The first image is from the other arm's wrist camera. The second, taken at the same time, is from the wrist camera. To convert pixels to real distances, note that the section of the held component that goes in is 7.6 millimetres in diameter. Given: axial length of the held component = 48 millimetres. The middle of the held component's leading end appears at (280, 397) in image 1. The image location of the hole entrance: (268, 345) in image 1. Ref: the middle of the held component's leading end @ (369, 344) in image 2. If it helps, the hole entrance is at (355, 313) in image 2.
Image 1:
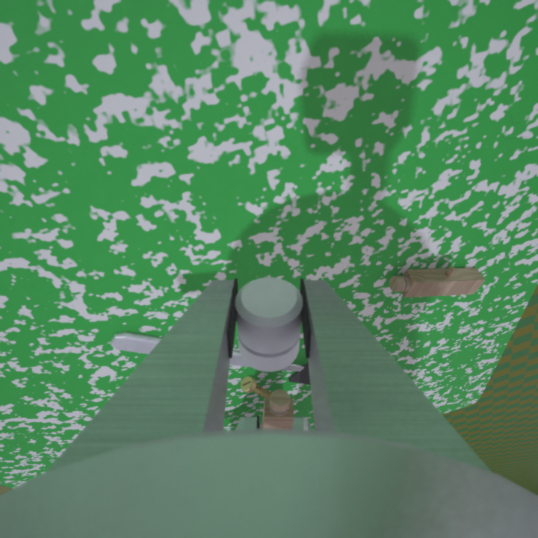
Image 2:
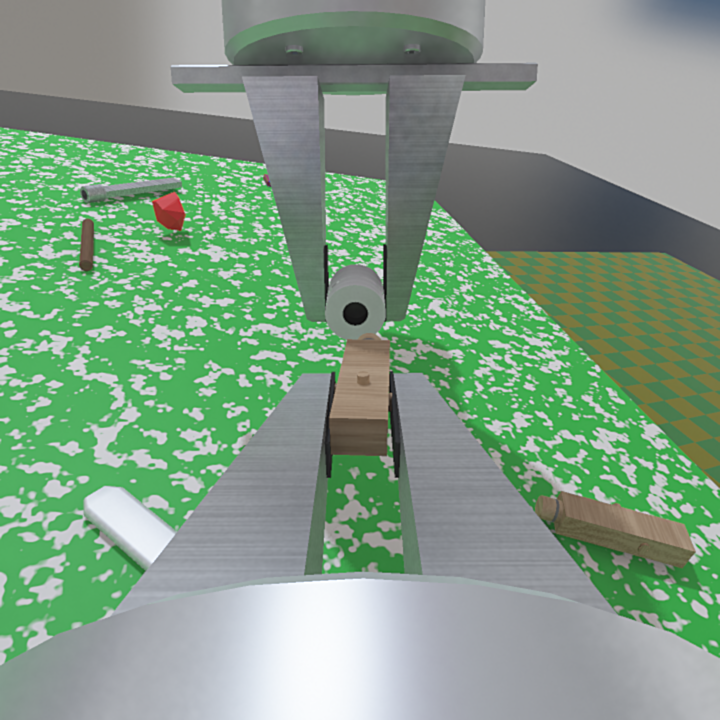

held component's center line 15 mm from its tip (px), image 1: (277, 418)
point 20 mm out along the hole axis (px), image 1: (268, 378)
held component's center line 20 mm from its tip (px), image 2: (365, 375)
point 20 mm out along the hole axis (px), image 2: (354, 339)
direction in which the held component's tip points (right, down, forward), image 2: [0.06, -0.40, 0.91]
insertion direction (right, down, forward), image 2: [0.00, -0.47, 0.89]
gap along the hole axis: 29 mm
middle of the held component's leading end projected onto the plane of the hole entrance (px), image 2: (368, 306)
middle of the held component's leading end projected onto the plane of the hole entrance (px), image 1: (281, 352)
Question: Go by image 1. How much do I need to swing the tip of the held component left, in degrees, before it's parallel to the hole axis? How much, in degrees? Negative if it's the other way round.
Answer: 3
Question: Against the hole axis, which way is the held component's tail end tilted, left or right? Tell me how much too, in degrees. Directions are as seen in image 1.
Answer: 3° left
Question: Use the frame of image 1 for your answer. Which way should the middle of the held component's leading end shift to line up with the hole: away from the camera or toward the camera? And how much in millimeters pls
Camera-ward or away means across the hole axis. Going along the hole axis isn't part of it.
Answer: 3 mm away
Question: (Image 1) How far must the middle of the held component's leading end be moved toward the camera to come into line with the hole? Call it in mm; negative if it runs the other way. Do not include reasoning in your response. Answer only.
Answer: -3
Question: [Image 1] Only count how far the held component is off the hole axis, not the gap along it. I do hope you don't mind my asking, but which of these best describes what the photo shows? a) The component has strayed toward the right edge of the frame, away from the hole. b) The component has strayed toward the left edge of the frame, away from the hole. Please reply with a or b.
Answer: a
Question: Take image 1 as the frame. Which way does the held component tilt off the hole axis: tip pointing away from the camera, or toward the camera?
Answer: away
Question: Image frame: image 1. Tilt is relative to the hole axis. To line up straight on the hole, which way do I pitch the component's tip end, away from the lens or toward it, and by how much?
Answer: Toward the lens, 4°
